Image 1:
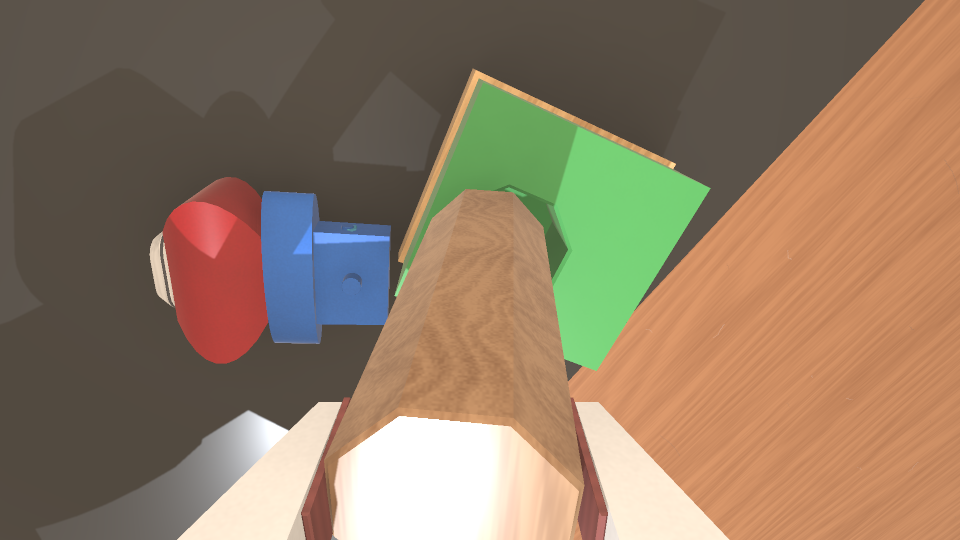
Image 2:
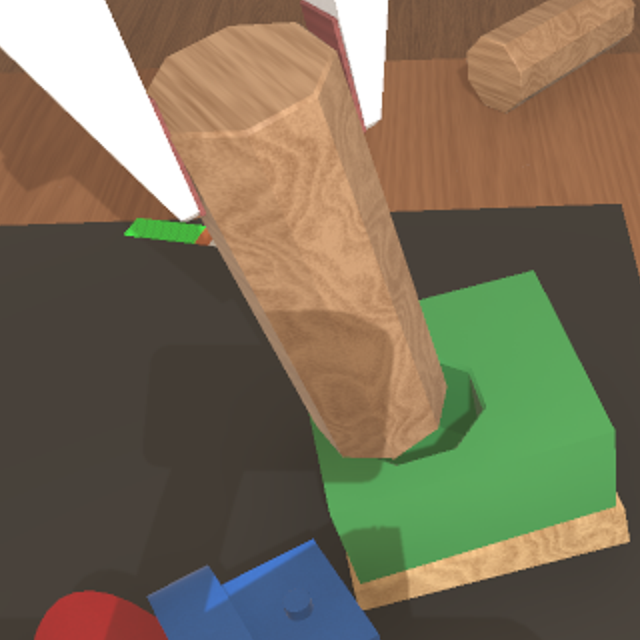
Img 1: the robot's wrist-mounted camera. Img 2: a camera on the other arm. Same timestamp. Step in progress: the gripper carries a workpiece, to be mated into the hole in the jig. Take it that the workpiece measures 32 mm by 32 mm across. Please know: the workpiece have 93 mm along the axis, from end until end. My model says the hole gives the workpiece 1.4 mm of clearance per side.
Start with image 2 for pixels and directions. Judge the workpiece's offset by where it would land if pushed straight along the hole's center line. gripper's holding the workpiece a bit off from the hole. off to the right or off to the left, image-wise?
to the left

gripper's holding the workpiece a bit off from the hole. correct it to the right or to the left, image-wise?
to the right

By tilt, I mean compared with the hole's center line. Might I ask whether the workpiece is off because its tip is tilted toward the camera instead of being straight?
No

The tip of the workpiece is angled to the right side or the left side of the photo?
It is angled to the right side.
